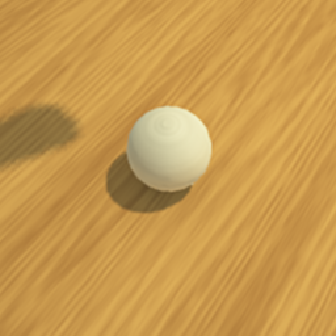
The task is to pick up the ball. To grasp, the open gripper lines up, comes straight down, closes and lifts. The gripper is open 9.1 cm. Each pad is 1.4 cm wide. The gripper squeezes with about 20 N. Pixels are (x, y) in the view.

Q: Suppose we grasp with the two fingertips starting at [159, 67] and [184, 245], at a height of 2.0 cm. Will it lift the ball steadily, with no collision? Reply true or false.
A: true
